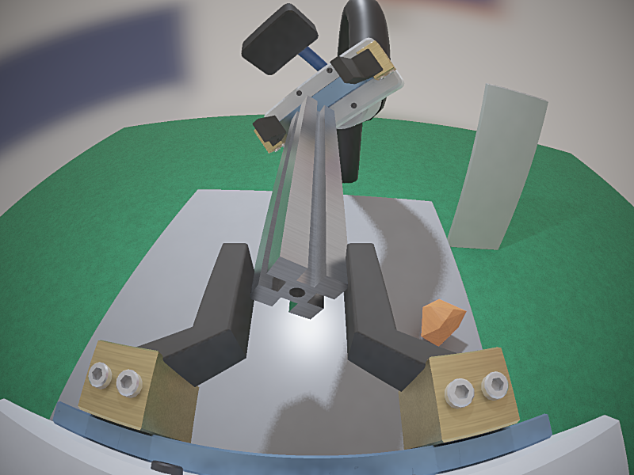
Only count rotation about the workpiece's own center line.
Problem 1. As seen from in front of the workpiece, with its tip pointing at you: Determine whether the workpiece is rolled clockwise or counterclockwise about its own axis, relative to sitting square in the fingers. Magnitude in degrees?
Counterclockwise, 31.6 deg

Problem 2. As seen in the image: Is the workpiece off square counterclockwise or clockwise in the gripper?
Clockwise

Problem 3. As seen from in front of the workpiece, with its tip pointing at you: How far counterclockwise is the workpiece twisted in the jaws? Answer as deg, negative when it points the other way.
31.6
